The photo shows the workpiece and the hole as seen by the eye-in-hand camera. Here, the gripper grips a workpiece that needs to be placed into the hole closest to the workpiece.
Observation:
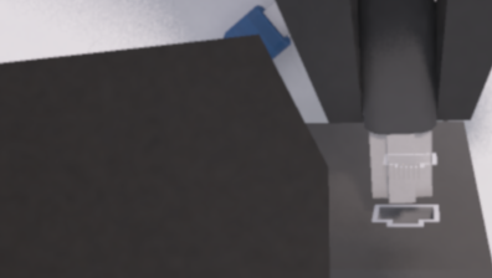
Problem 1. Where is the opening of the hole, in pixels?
(406, 213)
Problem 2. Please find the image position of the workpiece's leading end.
(402, 189)
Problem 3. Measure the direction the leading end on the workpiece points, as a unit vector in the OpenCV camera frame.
[0.04, 0.90, 0.43]
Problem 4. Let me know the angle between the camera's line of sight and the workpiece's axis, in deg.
60
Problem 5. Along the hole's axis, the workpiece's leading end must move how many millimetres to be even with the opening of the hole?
9.2 mm
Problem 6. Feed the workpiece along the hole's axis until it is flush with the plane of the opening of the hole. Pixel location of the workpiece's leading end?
(403, 231)
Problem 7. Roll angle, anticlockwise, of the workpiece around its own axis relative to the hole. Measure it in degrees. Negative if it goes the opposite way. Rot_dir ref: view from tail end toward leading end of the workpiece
3
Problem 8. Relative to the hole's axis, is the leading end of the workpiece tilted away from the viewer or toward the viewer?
away
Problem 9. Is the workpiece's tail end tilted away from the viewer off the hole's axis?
no
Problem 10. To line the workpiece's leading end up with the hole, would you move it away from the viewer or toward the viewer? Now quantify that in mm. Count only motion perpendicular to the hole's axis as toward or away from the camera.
9.3 mm away
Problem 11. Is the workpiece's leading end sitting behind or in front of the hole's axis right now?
in front
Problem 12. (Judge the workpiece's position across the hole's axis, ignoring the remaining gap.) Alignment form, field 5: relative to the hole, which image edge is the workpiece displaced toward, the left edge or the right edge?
Left edge
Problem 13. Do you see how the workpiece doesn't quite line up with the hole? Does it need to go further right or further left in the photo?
It needs to go further right.
